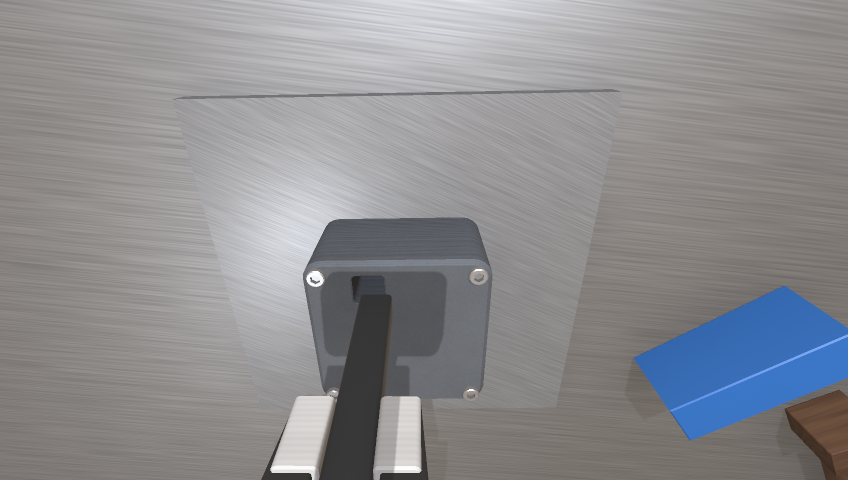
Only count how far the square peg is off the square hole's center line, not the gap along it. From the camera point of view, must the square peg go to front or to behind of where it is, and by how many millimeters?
To front, 4.6 mm

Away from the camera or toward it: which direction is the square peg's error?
Away from the camera.

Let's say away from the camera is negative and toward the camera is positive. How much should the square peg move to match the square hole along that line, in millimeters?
+4.6 mm

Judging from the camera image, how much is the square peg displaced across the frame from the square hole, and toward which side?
3.8 mm toward the right
